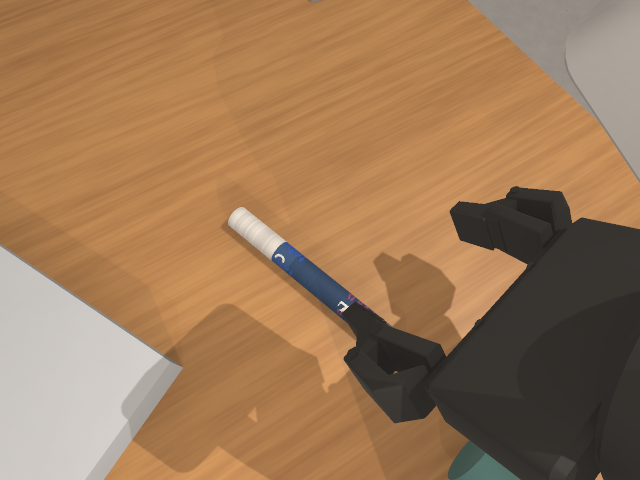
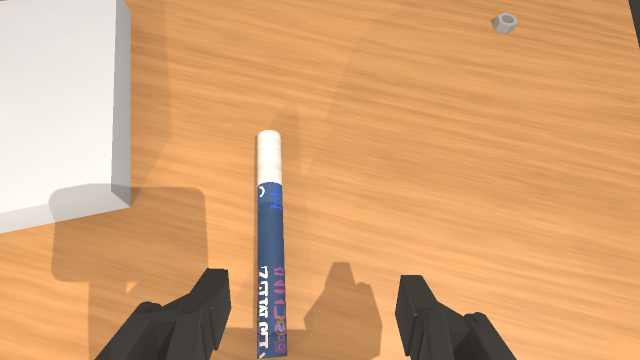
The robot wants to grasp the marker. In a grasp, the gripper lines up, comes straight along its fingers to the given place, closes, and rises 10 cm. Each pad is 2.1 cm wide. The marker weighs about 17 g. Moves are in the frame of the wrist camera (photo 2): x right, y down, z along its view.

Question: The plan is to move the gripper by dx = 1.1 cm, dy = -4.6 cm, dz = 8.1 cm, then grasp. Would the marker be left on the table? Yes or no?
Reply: Yes
